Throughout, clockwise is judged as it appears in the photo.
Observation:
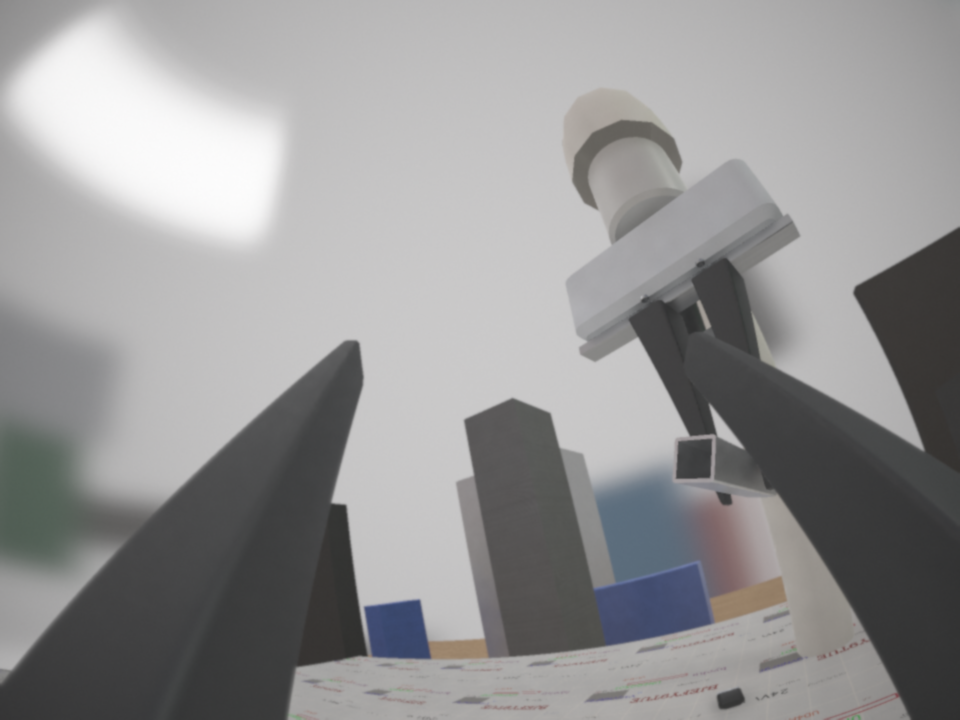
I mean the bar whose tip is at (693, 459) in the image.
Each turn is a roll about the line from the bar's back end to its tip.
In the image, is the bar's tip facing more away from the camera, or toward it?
Toward
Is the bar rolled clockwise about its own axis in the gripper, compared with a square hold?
Yes
